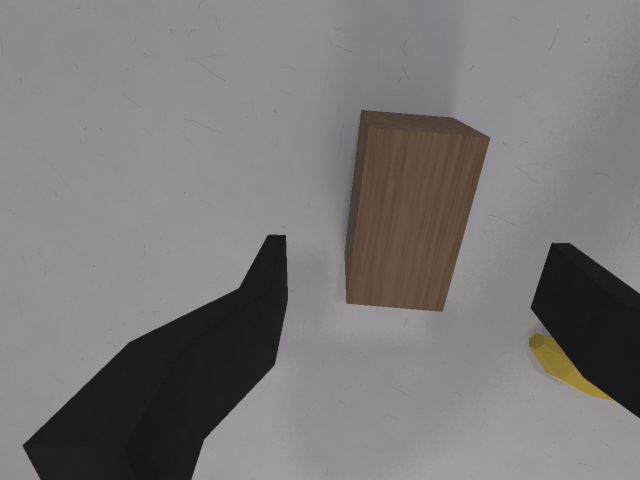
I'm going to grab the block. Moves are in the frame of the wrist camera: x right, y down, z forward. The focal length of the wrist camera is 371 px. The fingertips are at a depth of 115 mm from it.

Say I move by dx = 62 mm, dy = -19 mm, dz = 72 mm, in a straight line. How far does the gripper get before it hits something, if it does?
About 52 mm

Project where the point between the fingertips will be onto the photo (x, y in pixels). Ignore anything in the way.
(500, 222)

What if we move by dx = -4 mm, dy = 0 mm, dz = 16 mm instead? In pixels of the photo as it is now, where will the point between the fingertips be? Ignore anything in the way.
(390, 269)

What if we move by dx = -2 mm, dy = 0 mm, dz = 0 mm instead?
(406, 272)

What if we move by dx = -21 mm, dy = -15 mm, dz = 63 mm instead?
(336, 229)

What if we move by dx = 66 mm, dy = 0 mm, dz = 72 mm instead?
(507, 260)

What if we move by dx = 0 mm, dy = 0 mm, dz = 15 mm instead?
(401, 269)

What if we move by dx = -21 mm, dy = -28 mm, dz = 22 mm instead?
(340, 192)

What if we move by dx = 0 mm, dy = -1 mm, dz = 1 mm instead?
(411, 270)

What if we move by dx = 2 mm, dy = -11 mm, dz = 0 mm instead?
(418, 236)
